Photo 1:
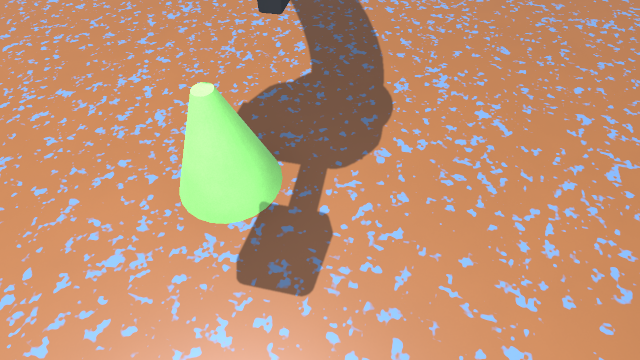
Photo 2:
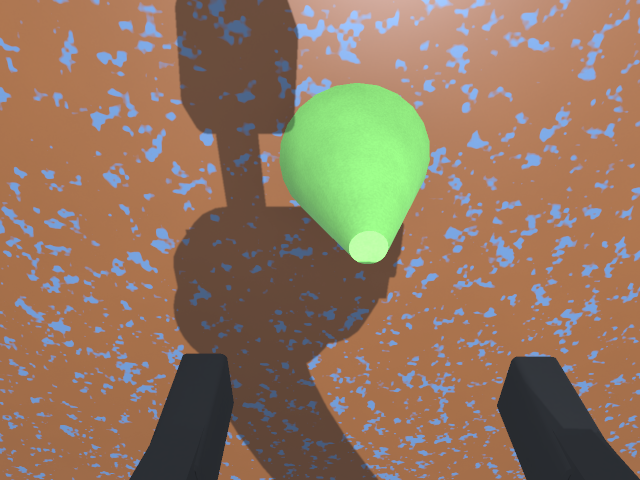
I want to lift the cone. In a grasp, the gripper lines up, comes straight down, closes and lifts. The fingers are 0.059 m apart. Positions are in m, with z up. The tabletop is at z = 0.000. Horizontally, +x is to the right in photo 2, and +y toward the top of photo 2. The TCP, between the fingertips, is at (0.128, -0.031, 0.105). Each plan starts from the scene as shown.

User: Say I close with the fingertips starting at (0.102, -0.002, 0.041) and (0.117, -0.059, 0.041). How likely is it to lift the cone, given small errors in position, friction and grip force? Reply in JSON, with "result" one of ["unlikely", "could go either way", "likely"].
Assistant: {"result": "unlikely"}

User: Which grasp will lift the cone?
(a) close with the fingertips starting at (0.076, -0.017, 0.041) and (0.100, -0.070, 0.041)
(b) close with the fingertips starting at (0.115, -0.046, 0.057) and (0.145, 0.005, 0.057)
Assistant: (b)

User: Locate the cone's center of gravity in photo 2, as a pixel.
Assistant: (357, 180)

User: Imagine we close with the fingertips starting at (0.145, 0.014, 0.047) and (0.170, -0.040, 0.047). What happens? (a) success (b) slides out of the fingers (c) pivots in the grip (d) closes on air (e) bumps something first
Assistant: d

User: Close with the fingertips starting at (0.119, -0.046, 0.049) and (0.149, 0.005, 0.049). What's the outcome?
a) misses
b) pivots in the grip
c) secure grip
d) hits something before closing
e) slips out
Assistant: c

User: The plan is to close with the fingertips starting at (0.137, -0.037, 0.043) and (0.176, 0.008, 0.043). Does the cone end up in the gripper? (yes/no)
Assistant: no

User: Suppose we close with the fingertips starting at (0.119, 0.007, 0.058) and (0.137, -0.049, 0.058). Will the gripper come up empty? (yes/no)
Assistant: no

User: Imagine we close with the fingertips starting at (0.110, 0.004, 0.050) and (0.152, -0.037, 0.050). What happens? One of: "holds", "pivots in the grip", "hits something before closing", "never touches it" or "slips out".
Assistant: holds

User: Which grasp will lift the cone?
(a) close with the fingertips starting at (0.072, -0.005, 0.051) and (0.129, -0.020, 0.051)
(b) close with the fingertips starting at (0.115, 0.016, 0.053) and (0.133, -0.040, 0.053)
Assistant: (b)
